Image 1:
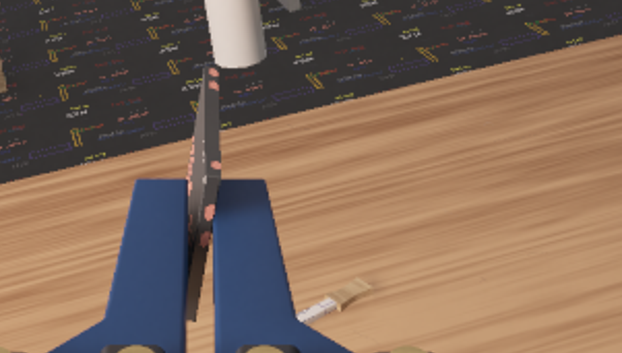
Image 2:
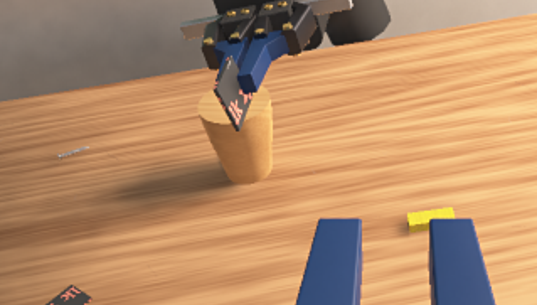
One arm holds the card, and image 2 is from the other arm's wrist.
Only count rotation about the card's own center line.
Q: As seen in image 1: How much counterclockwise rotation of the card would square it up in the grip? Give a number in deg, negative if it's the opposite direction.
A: 8
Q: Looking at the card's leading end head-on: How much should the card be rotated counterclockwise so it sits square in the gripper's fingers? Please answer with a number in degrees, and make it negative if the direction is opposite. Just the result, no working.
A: -8
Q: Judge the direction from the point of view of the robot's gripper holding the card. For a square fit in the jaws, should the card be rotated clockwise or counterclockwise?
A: counterclockwise
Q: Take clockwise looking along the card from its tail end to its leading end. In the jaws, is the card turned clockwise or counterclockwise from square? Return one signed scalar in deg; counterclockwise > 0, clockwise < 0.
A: -8
